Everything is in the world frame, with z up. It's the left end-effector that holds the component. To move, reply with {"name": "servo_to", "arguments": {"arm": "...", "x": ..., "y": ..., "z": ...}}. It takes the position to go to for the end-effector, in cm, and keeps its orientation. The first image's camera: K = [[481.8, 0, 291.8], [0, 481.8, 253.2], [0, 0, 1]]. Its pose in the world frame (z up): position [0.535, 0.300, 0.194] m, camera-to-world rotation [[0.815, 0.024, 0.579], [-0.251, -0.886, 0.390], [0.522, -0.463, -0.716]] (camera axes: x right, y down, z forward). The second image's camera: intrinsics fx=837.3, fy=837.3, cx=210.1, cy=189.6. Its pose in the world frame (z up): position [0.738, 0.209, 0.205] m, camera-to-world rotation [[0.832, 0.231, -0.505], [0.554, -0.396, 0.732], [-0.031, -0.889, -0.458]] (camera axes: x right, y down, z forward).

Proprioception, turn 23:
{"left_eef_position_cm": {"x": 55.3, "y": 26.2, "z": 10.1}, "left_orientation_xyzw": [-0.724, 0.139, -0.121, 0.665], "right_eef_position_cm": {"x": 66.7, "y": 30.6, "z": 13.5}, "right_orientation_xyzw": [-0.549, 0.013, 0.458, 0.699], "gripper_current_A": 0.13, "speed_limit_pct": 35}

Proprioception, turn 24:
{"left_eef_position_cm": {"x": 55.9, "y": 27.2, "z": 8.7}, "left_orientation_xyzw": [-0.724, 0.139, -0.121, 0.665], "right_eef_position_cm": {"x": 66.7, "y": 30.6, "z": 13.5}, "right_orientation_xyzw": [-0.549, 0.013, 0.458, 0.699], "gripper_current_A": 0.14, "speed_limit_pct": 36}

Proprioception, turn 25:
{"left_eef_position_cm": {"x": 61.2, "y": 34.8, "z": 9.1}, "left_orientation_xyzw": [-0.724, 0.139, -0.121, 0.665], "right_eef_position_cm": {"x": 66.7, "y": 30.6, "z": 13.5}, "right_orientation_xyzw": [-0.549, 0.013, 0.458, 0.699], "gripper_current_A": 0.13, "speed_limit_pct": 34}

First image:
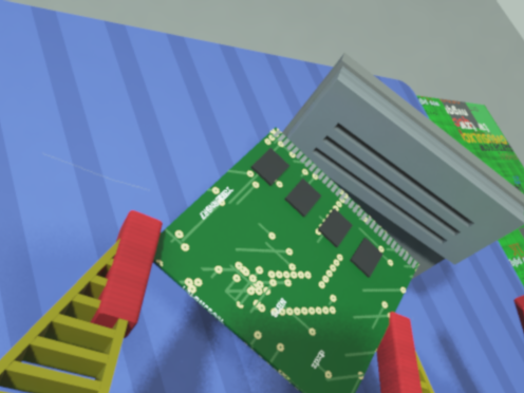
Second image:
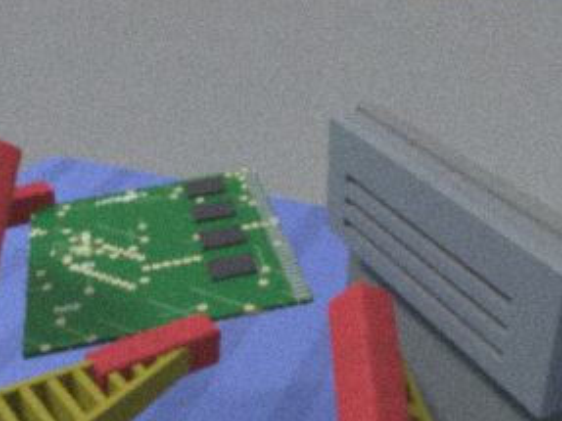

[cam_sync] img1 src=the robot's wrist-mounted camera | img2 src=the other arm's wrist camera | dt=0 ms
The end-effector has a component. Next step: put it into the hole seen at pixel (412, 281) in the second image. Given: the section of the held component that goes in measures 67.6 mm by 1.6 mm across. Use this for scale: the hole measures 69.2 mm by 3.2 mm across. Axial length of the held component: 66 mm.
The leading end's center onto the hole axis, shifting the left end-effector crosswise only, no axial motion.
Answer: {"name": "servo_to", "arguments": {"arm": "left", "x": 63.0, "y": 33.6, "z": 7.9}}
